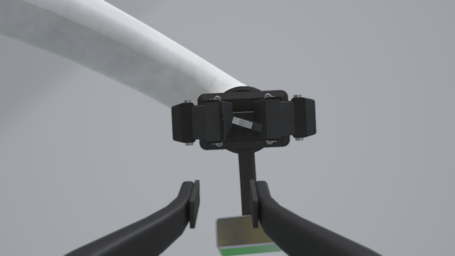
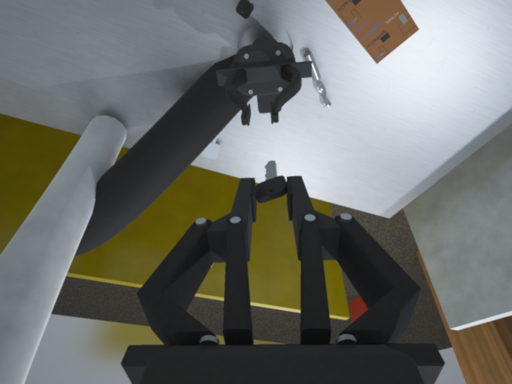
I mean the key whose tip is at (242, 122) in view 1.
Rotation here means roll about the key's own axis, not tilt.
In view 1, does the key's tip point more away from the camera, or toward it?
toward

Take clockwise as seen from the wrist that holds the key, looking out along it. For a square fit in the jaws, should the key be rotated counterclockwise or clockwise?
clockwise

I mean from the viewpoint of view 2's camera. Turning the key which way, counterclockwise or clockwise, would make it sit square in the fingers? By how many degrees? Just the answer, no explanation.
clockwise, 20°

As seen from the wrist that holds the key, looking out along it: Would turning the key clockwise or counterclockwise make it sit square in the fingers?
clockwise
